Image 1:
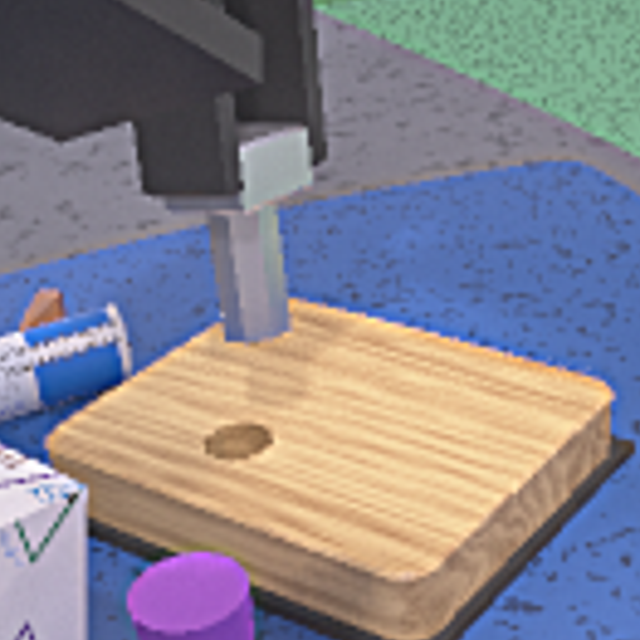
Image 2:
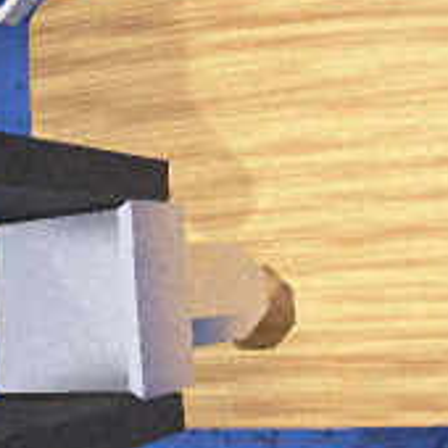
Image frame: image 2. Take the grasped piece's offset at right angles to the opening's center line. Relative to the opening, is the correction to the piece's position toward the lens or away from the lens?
Away from the lens
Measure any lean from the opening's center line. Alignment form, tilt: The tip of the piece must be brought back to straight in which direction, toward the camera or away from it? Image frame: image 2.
The tip must be brought back 5.0° away from the camera.
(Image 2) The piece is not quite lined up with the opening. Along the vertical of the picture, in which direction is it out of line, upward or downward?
Upward
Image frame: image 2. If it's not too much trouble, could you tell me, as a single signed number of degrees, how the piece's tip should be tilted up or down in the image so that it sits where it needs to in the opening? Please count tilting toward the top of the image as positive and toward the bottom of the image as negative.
+5.7°
